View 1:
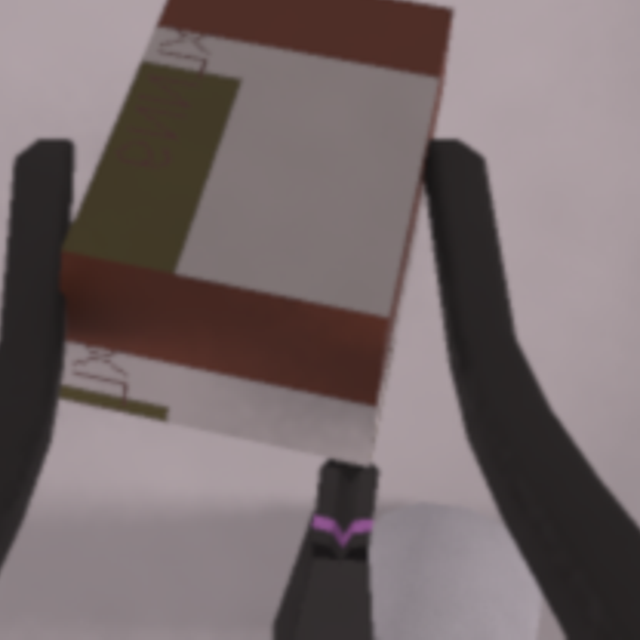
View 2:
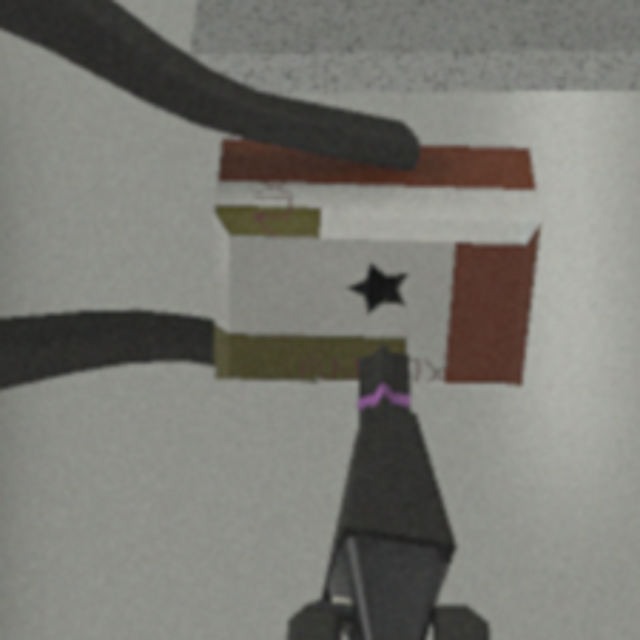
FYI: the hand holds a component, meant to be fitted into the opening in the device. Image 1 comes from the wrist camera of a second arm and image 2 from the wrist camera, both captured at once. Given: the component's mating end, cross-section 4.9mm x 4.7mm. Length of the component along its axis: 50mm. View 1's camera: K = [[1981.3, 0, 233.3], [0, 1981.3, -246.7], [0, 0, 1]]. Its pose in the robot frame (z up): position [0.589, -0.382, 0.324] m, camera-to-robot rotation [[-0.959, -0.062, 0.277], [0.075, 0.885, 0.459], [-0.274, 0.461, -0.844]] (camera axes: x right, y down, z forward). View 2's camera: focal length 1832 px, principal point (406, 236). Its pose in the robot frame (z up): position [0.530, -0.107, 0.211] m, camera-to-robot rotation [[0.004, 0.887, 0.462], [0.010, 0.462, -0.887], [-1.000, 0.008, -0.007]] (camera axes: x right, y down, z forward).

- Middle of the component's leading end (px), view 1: (349, 459)
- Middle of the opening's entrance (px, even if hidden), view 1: (303, 281)
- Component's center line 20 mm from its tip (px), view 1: (330, 617)
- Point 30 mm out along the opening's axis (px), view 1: (279, 537)
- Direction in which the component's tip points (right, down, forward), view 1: [0.06, -0.86, -0.50]
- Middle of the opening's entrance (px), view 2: (379, 288)
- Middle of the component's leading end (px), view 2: (384, 362)
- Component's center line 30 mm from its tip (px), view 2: (388, 595)
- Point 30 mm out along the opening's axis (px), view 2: (385, 486)
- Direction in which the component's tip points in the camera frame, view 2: [-0.02, -0.58, 0.81]
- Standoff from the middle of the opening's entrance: 18 mm
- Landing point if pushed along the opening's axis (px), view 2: (381, 248)
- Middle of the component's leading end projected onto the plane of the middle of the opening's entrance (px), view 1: (369, 295)
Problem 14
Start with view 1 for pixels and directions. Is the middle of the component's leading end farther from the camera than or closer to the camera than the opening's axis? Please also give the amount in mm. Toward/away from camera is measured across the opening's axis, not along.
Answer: Closer, 1 mm
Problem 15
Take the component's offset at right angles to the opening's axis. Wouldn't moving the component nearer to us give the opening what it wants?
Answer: No
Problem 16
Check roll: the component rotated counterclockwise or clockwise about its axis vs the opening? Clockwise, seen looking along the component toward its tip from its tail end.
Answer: Clockwise
